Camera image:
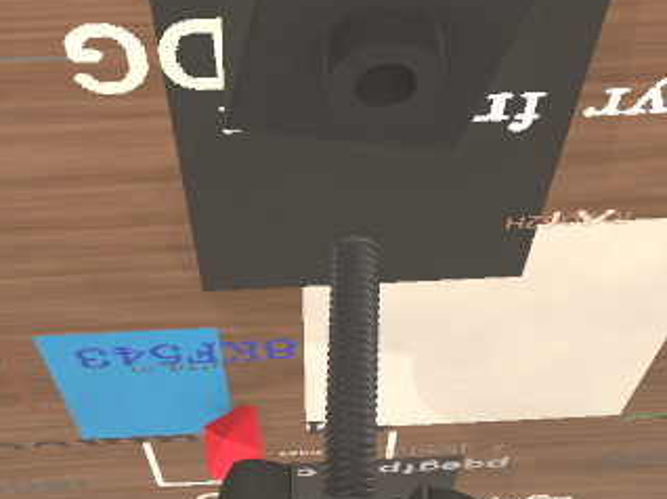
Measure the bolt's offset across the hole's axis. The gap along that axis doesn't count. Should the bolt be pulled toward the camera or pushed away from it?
pulled
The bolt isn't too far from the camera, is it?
Yes, it is.
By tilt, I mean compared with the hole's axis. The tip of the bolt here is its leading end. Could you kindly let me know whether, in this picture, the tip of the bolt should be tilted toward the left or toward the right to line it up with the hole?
The tip should be tilted toward the left.
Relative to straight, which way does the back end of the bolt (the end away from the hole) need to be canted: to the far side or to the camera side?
Far side
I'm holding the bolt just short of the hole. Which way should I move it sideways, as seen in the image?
Right.
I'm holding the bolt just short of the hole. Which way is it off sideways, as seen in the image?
Left.
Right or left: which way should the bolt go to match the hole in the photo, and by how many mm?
Right, 5.1 mm
